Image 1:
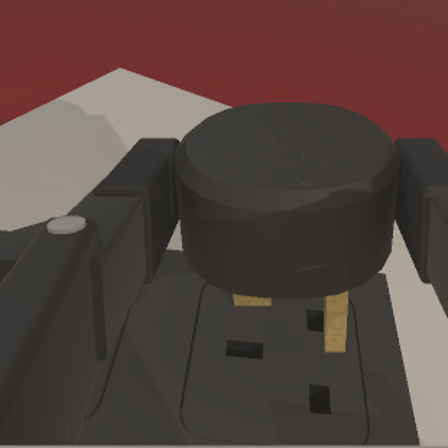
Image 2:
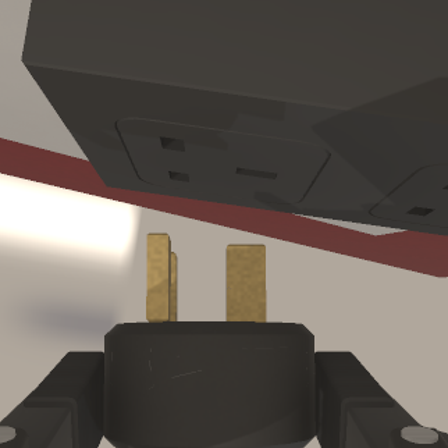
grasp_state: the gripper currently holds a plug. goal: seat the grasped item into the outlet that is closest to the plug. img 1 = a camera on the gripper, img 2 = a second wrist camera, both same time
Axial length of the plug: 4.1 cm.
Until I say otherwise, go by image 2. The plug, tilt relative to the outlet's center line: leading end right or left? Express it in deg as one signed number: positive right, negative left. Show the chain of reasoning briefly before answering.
Leading end at x=209, y=245
30 mm back along its center line: x=209, y=390
If it were straight, that would be at x=188, y=389
The difference has a component of 21.2 px right
At about 4.88 px/mm, that's 21.2 / 4.88 = 4.3 mm
Its back end leans asin(4.3 / 30) = 8° that way, so its leading end points left
=> -8
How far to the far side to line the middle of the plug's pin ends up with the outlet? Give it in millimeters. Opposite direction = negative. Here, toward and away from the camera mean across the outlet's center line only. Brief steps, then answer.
Image 2: leading end at x=209, y=245, outlet at x=221, y=168
Image 1: leading end at x=287, y=300, outlet at x=277, y=352
Let g be the gap along the axis, d the offset away from image 2's camera, and s the offset to the right in image 2
s ≈ 0.0 mm
In image 2 it looks 15.8 mm out along the axis: 0.96 g + 0.29 d = 15.8
In image 1 it looks 10.8 mm out along the axis: 0.66 g + 0.75 d - 0.08 s = 10.8
Solving: g = 16.5 mm, d = -0.1 mm
=> 0.1
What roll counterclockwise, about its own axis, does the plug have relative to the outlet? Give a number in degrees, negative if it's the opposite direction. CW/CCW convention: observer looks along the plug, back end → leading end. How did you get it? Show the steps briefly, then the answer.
Across its leading end, its midline runs from x=154, y=245 to x=264, y=245
Matched to the outlet, that would run from x=154, y=245 to x=264, y=245
So it's rolled about 0°
=> 0
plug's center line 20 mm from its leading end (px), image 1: x=287, y=227
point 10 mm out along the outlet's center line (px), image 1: x=283, y=321
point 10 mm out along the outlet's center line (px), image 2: x=214, y=215
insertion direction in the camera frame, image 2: [0.14, -0.99, 0.06]
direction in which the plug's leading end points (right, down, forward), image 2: [0.00, -1.00, 0.07]
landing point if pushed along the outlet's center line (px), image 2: x=221, y=168
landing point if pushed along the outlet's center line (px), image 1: x=277, y=353
